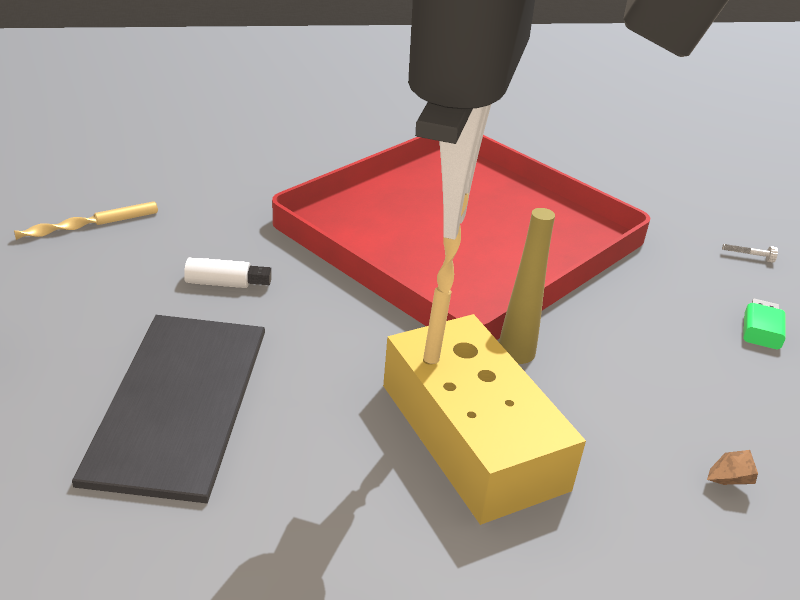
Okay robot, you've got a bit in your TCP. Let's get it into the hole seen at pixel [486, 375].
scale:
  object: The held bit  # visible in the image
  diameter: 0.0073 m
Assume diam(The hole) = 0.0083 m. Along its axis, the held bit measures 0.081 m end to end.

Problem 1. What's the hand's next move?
Tilt the bit's upper end 2° left and 8° to the near side, pivoting on its bottom. Shift the bit 26 mm right and 3 mm to the near side. Then push it straight in.
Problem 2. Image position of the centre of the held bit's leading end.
[431, 360]
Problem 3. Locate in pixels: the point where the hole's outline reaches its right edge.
[495, 377]
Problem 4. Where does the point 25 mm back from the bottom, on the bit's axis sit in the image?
[439, 312]
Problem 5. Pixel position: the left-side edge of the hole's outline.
[477, 374]
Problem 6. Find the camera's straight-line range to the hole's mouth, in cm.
41.0 cm
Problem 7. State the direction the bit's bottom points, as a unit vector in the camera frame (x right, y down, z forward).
[-0.13, 0.87, 0.48]
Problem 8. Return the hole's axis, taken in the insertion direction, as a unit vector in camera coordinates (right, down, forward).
[-0.07, 0.80, 0.59]
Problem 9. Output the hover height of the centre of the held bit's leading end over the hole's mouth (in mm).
2
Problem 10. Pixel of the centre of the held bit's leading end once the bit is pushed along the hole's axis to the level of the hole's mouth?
[430, 363]
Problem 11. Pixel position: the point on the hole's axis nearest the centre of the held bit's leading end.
[487, 373]
